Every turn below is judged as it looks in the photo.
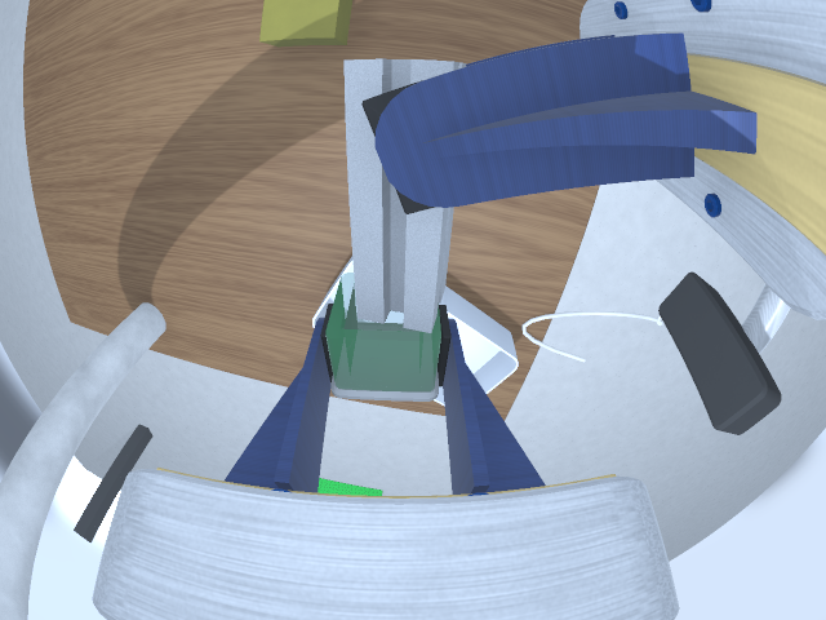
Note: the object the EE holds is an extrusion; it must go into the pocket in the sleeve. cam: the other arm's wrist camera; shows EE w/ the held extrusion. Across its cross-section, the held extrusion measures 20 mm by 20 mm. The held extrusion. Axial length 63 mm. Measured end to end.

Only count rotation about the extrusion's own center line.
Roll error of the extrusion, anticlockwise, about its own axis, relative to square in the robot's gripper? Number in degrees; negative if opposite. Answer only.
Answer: -9
